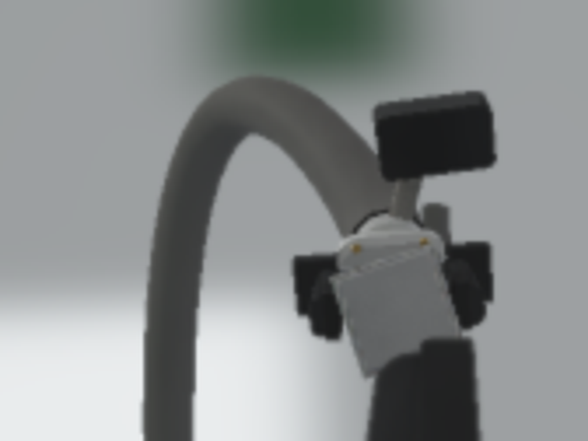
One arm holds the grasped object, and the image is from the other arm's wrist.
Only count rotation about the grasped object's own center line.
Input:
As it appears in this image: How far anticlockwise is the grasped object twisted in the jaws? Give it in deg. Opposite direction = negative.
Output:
13.9
